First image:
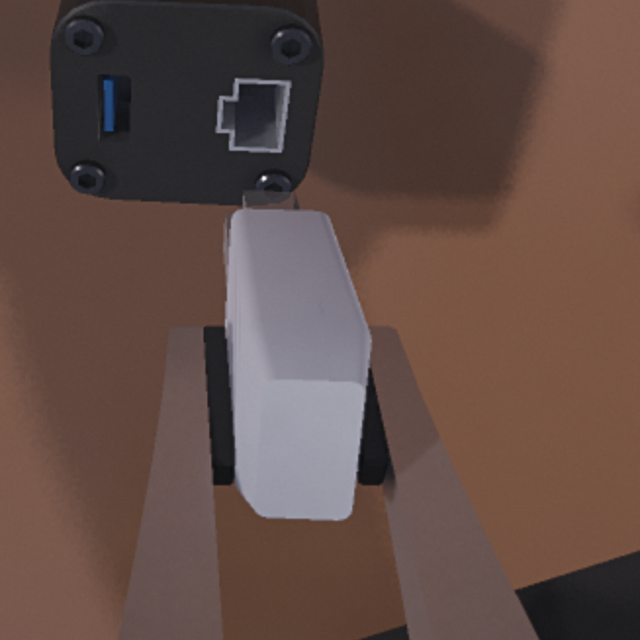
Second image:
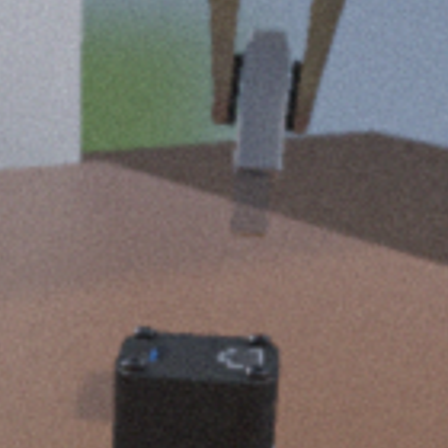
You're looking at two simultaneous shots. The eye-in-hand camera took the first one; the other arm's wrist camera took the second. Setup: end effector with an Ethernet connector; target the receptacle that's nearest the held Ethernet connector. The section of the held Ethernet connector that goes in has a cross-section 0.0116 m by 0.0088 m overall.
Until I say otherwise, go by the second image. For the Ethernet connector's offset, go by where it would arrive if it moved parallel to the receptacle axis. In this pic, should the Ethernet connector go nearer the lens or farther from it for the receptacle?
Nearer
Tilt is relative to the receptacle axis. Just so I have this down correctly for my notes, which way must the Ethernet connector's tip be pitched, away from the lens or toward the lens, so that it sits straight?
Away
